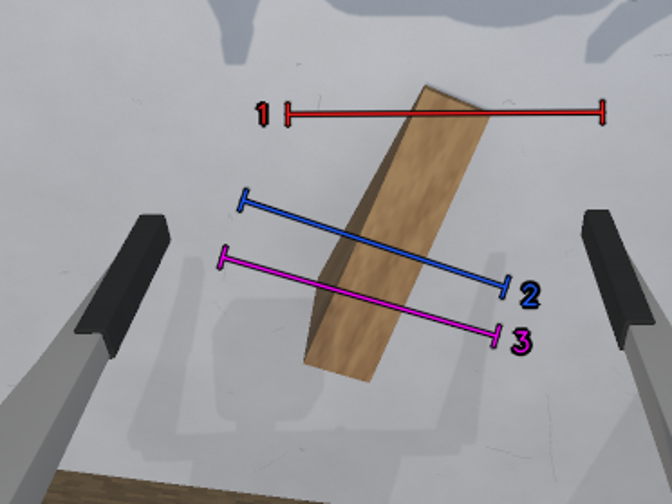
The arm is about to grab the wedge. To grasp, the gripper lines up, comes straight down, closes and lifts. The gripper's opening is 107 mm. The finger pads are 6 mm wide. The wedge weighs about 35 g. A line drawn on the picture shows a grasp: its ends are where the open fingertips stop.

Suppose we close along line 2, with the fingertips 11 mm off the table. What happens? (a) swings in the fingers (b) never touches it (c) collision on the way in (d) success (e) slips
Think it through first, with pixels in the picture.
Open fingertips: (243, 200) and (505, 287)
Way in: clear.
The fingers overlap it by 19 mm from their tips.
Width at the pads: 25 mm
Once gripped, the pads press on it head-on.
Weight: about 35 g
Center of mass: (380, 252), 1 mm horizontally from the middle of where it's gripped
The pads can hold that.
Answer: d
